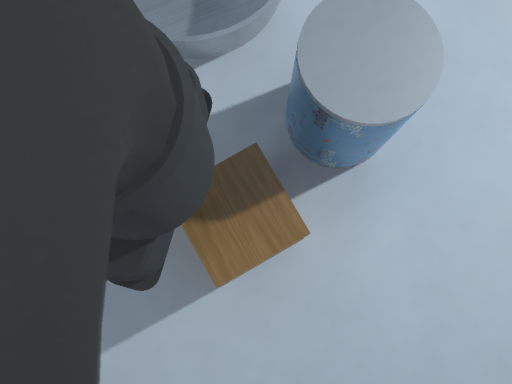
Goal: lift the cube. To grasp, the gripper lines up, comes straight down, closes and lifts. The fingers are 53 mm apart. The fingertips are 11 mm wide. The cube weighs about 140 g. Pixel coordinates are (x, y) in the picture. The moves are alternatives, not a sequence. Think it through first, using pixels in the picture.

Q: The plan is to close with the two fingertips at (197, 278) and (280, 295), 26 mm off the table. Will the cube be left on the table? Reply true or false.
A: Way in: clear.
The fingers overlap it by 36 mm from their tips.
They meet a corner or a slope.
That's too steep for friction to hold.
Answer: true

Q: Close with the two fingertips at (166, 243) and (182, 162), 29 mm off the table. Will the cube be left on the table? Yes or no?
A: Way in: clear.
The fingers overlap it by 32 mm from their tips.
They meet a corner or a slope.
That's too steep for friction to hold.
Answer: Yes
